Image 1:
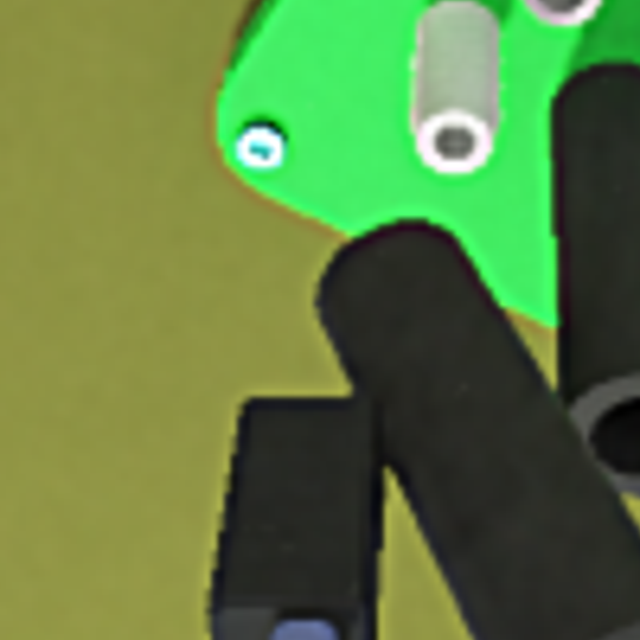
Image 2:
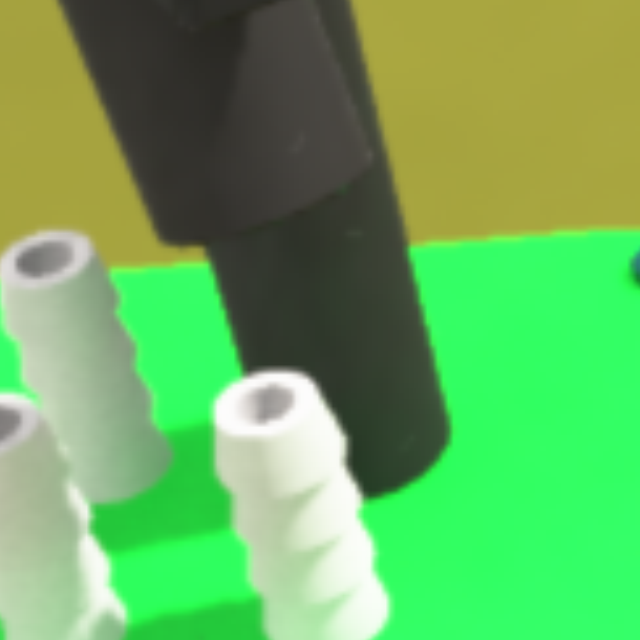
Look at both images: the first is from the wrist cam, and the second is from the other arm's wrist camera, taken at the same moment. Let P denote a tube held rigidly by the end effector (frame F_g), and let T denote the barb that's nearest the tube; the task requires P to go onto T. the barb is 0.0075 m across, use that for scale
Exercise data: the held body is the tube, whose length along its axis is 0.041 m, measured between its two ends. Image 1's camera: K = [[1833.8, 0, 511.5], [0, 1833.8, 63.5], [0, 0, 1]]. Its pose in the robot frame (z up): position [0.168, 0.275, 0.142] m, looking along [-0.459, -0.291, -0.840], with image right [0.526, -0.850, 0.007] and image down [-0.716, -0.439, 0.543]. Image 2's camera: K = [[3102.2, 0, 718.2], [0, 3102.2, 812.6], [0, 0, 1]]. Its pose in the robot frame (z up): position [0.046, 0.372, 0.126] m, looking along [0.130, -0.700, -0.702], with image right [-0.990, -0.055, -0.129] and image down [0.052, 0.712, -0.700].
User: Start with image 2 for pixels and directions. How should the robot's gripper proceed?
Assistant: Swing the tube's tail end 6 deg right and 20 deg to the near side, pivoting on its leading end. Move the tube 3 mm left and 4 mm to the far side. Then push it straight on.
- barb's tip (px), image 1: (454, 142)
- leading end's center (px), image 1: (392, 283)
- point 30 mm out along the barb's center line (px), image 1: (445, 404)
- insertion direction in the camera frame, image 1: [-0.01, -0.54, 0.84]
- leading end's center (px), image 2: (267, 202)
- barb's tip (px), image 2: (265, 404)
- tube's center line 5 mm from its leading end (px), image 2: (231, 112)
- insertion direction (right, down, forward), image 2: [0.13, 0.70, 0.70]
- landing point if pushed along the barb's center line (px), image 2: (329, 427)
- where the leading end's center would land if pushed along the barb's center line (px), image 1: (401, 164)
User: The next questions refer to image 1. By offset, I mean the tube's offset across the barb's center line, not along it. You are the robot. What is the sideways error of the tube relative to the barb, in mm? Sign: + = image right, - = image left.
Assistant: -4 mm
